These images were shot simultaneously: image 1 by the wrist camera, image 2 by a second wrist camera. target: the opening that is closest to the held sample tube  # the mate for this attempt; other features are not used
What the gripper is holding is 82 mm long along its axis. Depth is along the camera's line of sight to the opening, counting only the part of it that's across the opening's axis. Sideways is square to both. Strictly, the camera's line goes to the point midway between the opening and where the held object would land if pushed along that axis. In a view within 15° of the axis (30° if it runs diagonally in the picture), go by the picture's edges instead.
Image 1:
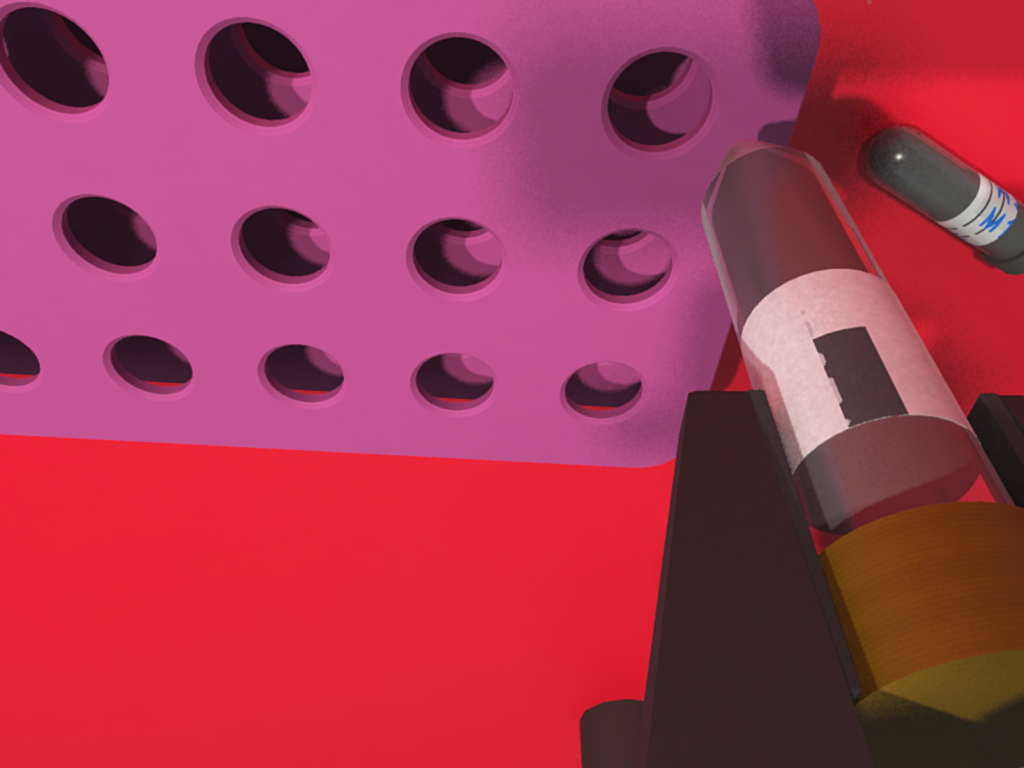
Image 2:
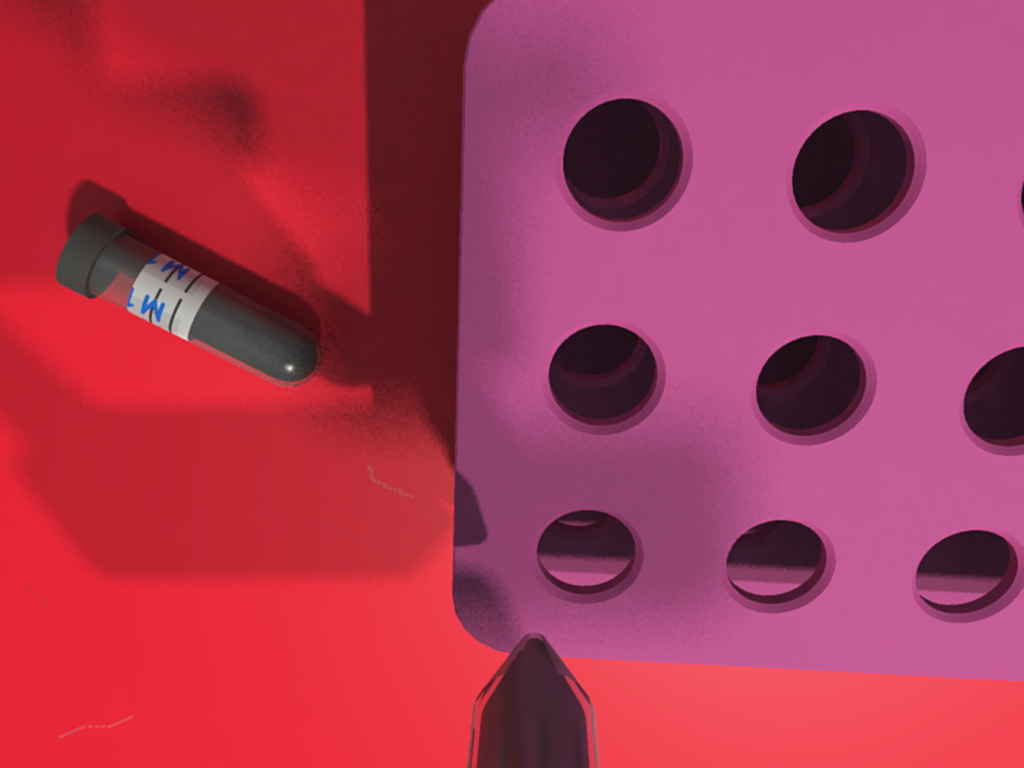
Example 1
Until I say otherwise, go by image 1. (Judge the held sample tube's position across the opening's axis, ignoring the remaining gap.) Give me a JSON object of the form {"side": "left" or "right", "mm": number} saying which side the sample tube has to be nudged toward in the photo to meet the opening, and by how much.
{"side": "left", "mm": 9}
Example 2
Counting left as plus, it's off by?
-9 mm
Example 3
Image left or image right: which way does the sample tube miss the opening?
Image right
